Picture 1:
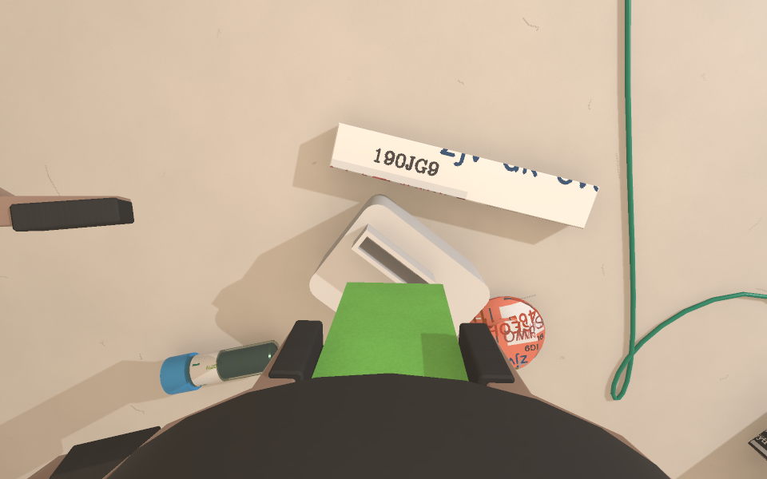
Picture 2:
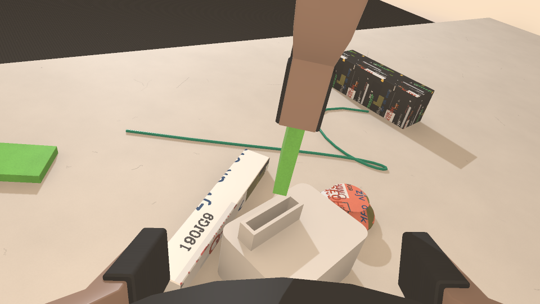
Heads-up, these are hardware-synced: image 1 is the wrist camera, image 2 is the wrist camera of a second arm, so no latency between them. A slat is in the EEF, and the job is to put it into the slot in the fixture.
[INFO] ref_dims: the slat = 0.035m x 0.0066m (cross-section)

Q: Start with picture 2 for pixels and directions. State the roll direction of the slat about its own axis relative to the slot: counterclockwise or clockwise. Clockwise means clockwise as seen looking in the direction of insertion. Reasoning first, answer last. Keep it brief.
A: Across its tip, its midline runs from (277, 169) to (289, 172)
Matched to the slot, that would run from (278, 167) to (288, 175)
So it's rolled about 38° counterclockwise
Answer: Counterclockwise
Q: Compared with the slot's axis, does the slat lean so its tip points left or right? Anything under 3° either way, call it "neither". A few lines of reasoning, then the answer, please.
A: Tip at (283, 171)
20 mm back along its center line: (291, 139)
If it were straight, that would be at (291, 139)
The difference has a component of 0.7 px right
At about 2.11 px/mm, that's 0.7 / 2.11 = 0.3 mm
Its back end leans asin(0.3 / 20) = 1° that way, so its tip points left
Answer: neither
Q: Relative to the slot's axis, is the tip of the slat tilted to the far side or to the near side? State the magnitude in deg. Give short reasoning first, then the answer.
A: If it were straight, the slat would be seen about 52° from end-on
It's seen about 50° from end-on
Its back end leans 52 - 50 = 2° to the near side, so its tip points to the far side
Answer: Far side, 2°
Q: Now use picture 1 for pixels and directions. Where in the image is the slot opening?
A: (394, 266)
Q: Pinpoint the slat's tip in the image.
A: (394, 291)
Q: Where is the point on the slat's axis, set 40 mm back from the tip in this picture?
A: (391, 347)
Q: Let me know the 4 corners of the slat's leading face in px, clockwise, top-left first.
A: (347, 281), (442, 283), (442, 300), (347, 298)
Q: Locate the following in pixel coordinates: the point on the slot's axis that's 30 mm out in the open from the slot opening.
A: (394, 291)
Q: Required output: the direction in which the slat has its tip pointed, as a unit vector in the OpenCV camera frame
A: [0.06, -0.25, 0.97]
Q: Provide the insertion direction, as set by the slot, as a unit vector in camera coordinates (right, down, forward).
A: [0.04, -0.24, 0.97]
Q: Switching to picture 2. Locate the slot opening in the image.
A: (273, 212)
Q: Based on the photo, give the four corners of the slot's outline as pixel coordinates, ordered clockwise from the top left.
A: (245, 222), (290, 196), (299, 203), (254, 231)
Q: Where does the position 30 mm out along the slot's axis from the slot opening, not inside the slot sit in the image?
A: (283, 171)
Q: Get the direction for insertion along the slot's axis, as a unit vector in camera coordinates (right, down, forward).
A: [-0.16, 0.80, 0.58]
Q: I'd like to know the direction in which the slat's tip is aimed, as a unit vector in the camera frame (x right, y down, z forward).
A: [-0.17, 0.78, 0.60]
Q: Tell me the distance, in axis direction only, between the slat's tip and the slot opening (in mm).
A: 29.7 mm
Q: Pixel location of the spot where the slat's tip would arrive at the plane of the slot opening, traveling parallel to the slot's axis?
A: (273, 212)
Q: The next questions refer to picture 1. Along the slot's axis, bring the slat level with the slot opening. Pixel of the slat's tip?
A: (394, 266)
